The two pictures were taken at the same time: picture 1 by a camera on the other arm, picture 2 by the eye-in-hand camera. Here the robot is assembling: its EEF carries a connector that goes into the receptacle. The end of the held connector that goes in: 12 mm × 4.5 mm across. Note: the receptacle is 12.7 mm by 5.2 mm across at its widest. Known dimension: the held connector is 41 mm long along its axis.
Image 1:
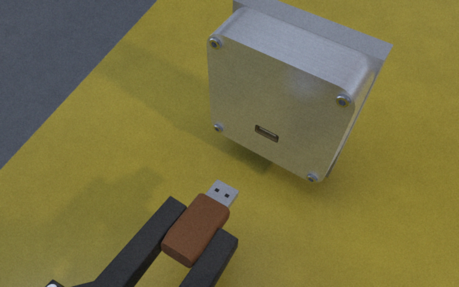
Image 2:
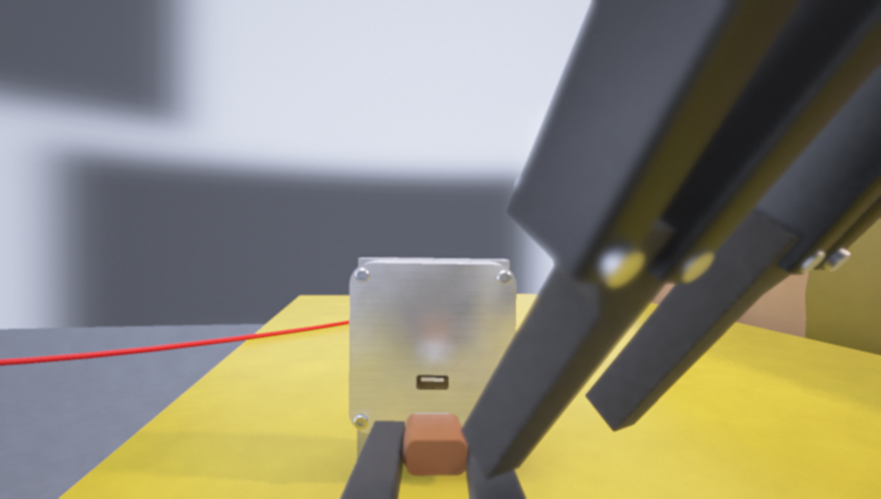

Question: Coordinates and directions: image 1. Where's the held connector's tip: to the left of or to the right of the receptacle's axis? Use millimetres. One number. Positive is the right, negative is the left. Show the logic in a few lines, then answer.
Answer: Tip at [227, 187], receptacle at [266, 133]
Gap along the axis ≈ 36.8 mm
Pushed straight in, it lands at [266, 134]
Its miss has a component of 0.5 px to the right
Scale that way ≈ 1.94 px/mm
Offset = 0.5 / 1.94 = 0.3 mm
Answer: 0.3
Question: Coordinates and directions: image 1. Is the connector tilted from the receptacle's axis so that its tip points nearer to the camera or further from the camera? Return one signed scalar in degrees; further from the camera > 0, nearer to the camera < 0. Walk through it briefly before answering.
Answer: If it were straight, the connector would be seen about 67° from end-on
It's seen about 56° from end-on
Its back end leans 67 - 56 = 11° nearer to the camera, so its tip points further from the camera
Answer: 11
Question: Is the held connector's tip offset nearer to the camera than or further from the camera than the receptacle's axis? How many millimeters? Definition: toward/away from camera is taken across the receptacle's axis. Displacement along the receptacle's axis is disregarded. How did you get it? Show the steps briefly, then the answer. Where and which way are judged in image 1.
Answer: Image 1: tip at [227, 187], receptacle at [266, 133]
Image 2: tip at [431, 420], receptacle at [432, 382]
Let g be the gap along the axis, d the offset away from image 1's camera, and s the offset to the right in image 1
s ≈ 0.2 mm
In image 1 it looks 31.0 mm out along the axis: 0.84 g + 0.55 d = 31.0
In image 2 it looks 12.2 mm out along the axis: 0.32 g + 0.92 d + 0.24 s = 12.2
Solving: g = 36.6 mm, d = 0.5 mm
Answer: 0.5 mm further
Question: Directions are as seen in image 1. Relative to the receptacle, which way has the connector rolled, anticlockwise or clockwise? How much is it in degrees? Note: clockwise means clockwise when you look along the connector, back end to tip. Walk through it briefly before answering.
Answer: Across its tip, its midline runs from [216, 181] to [238, 193]
Matched to the receptacle, that would run from [216, 181] to [238, 193]
So it's rolled about 0°
Answer: 0 degrees
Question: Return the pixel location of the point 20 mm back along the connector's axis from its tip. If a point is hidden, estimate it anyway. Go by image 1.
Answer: [204, 218]
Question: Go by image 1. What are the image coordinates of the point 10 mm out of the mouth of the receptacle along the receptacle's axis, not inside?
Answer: [256, 147]
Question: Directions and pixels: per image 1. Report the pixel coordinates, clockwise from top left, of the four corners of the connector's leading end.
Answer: [217, 178], [239, 190], [238, 196], [216, 184]
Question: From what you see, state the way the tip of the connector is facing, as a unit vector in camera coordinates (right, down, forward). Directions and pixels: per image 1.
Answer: [0.50, -0.59, 0.64]
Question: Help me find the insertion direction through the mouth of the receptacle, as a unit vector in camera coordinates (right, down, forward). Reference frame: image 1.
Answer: [0.55, -0.69, 0.47]
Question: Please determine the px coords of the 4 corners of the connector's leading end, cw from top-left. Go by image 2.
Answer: [414, 413], [449, 413], [449, 427], [413, 427]
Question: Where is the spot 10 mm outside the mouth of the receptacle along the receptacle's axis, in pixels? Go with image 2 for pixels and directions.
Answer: [432, 390]
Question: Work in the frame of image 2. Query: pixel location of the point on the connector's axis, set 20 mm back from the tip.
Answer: [433, 435]
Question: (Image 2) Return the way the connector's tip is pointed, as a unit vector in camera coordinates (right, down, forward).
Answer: [-0.05, 0.17, 0.98]
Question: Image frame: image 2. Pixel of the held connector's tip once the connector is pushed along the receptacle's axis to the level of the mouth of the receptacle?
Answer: [432, 383]
